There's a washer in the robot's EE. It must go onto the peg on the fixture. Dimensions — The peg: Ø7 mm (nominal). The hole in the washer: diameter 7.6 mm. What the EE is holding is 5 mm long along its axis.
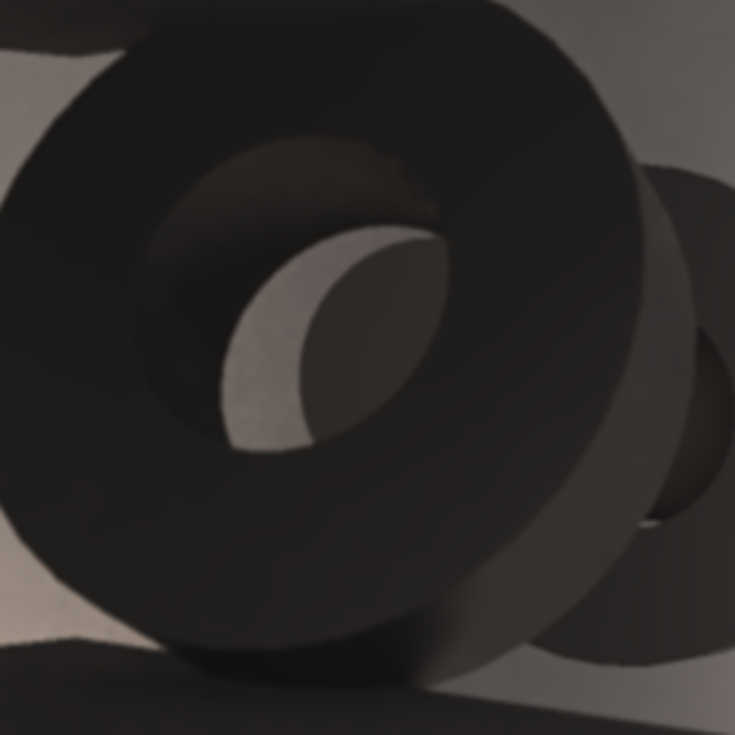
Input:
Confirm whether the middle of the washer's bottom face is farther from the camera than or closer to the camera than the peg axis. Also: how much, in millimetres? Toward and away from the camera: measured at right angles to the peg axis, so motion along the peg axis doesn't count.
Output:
farther, 0.7 mm
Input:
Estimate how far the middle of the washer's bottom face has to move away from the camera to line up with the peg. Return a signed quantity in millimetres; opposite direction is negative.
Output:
-0.7
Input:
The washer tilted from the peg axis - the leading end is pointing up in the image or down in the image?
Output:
down
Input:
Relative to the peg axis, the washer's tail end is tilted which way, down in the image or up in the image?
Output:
up
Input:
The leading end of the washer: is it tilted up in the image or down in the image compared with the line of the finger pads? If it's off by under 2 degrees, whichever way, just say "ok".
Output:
down
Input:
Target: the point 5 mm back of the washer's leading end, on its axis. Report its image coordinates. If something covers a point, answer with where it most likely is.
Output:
(290, 292)
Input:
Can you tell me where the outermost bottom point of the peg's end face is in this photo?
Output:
(400, 512)
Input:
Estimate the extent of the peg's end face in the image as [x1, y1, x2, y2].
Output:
[299, 237, 558, 513]
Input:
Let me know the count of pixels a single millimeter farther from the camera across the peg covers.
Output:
37.4
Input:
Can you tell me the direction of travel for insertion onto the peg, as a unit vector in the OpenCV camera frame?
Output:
[0.37, 0.12, 0.92]
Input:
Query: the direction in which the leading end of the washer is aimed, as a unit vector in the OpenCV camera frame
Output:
[0.34, 0.40, 0.85]
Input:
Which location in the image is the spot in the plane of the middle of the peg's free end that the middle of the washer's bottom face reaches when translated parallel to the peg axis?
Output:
(401, 376)
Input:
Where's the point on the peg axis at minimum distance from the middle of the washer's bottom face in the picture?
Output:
(392, 368)
